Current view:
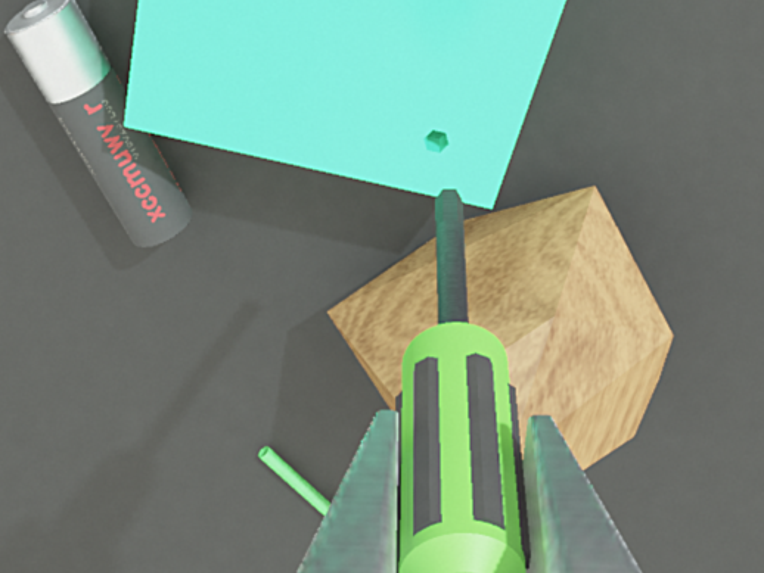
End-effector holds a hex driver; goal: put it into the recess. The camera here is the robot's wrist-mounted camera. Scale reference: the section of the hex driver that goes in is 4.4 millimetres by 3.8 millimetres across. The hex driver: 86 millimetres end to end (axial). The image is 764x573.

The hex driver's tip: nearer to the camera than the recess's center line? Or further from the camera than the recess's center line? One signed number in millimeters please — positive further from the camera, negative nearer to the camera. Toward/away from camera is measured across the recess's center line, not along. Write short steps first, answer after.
Tip at x=448, y=198, recess at x=436, y=141
Gap along the axis ≈ 32.0 mm
Pushed straight in, it lands at x=445, y=105
Its miss has a component of 35.2 px nearer to the camera
Scale that way ≈ 5.07 px/mm
Offset = 35.2 / 5.07 = 6.9 mm
Final answer: -6.9
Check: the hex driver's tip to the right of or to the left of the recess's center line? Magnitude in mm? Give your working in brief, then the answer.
Tip at x=448, y=198, recess at x=436, y=141
Gap along the axis ≈ 32.0 mm
Pushed straight in, it lands at x=445, y=105
Its miss has a component of 10.2 px to the right
Scale that way ≈ 5.54 px/mm
Offset = 10.2 / 5.54 = 1.8 mm
Final answer: 1.8 mm right
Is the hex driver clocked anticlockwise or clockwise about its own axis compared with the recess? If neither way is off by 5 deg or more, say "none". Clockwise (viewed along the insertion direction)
anticlockwise
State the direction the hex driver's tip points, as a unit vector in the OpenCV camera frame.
[0.05, -0.68, 0.73]
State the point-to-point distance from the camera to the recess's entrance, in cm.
24.1 cm
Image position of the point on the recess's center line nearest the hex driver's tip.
x=438, y=235
